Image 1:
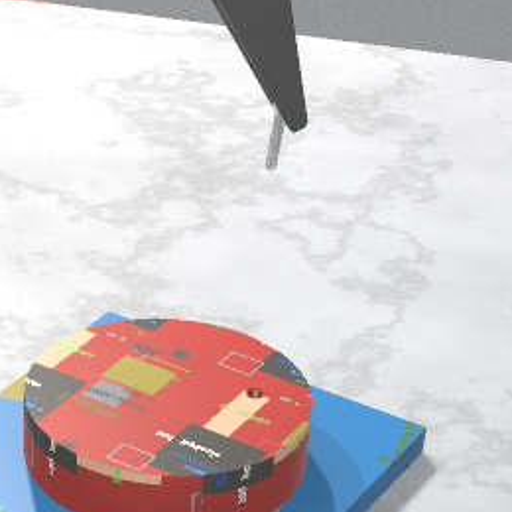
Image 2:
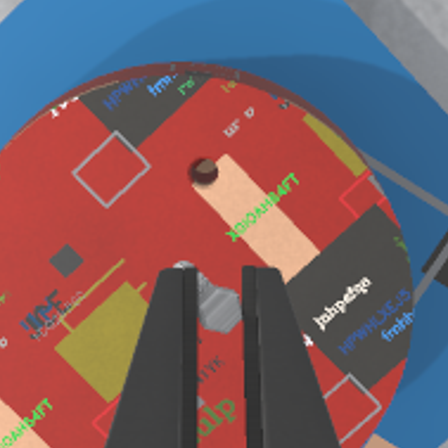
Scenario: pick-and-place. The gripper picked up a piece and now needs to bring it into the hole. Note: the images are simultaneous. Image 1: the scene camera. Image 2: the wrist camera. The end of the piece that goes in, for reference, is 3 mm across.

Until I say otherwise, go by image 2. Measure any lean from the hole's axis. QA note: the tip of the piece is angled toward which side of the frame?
Left
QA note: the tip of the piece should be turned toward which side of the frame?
Right
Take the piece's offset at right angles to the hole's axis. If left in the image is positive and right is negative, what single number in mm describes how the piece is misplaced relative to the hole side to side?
+2 mm
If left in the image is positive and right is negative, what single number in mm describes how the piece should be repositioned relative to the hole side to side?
-2 mm
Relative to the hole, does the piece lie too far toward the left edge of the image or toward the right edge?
It lies too far toward the left edge.
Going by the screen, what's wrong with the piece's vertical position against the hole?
It's low
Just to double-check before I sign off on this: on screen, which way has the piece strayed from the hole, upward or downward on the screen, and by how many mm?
Downward, 1 mm
